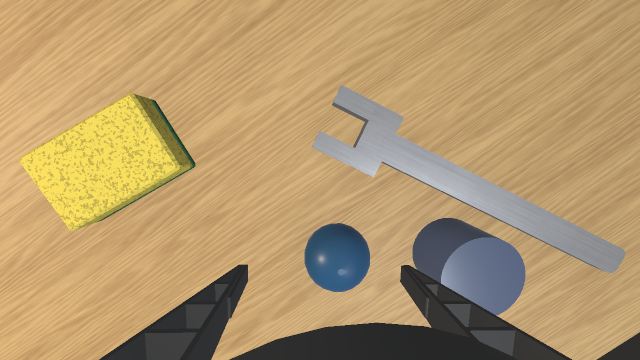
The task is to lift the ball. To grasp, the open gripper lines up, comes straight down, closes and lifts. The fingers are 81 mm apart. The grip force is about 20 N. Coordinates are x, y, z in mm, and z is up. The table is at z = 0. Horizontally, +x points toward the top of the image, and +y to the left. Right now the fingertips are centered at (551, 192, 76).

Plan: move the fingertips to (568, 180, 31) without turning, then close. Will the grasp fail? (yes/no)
yes

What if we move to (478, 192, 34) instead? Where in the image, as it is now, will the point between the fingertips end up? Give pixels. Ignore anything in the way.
(321, 340)

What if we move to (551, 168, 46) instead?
(359, 250)

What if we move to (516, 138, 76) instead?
(421, 330)

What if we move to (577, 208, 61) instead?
(296, 217)

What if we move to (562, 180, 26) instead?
(337, 224)

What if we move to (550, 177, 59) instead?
(348, 260)

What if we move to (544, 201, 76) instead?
(308, 286)
